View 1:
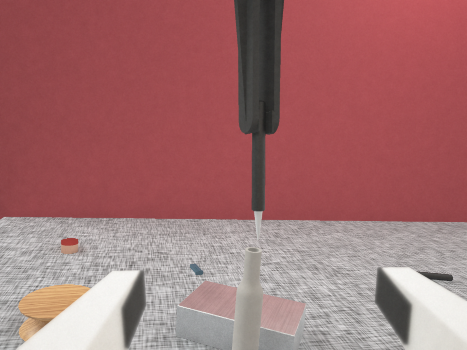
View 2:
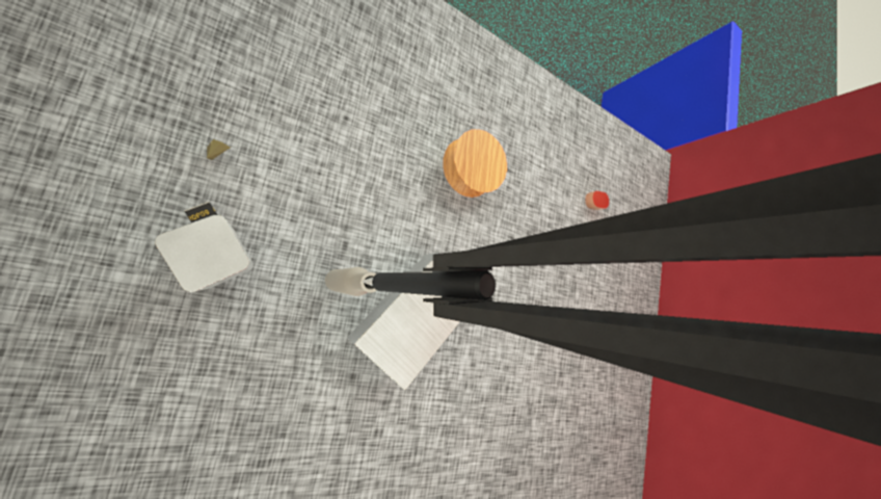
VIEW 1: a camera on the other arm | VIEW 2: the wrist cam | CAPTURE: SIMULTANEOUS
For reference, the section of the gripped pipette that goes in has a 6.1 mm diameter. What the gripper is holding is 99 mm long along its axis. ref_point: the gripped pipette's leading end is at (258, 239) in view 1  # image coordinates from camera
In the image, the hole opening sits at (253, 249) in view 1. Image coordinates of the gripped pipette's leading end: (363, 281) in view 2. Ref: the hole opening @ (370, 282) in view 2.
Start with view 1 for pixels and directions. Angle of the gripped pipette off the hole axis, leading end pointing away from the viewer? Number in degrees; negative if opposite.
-8
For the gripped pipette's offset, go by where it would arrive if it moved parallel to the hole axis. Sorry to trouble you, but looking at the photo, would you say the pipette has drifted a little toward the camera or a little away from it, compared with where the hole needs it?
toward
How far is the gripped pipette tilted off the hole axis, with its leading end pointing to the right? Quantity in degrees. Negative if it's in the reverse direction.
5
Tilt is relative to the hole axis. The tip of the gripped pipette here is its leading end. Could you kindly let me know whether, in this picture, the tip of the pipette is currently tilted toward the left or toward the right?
The tip is tilted toward the right.
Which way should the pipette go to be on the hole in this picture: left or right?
left
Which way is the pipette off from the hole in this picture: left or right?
right
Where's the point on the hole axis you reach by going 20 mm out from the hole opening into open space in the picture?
(255, 223)
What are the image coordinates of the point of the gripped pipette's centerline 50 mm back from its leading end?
(258, 169)
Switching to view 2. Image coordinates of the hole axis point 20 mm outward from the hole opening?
(380, 283)
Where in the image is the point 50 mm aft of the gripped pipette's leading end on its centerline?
(409, 282)
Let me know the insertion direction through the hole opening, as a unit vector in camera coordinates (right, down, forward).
[-0.47, 0.05, 0.88]
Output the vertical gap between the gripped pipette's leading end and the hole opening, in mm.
10.2 mm
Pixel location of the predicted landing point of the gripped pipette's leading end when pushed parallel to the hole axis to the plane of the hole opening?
(359, 281)
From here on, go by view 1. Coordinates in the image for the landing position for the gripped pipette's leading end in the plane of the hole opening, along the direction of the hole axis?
(256, 253)
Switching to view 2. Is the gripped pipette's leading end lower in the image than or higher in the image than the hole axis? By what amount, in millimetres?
higher, 0.9 mm
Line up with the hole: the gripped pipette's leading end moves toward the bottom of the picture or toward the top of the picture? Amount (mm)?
down, 0.9 mm
